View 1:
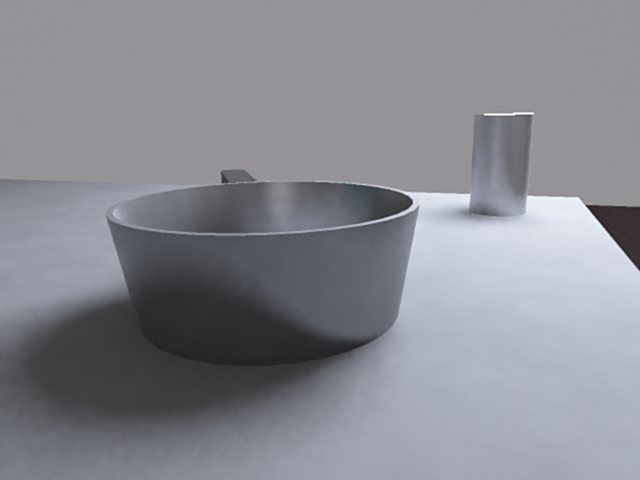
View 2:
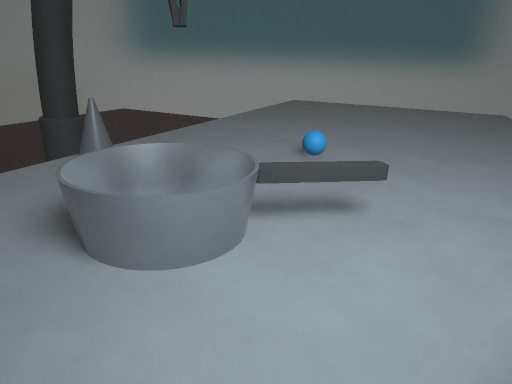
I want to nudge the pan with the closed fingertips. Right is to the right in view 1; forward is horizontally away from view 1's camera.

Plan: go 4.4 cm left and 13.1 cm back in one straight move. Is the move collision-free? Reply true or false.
true
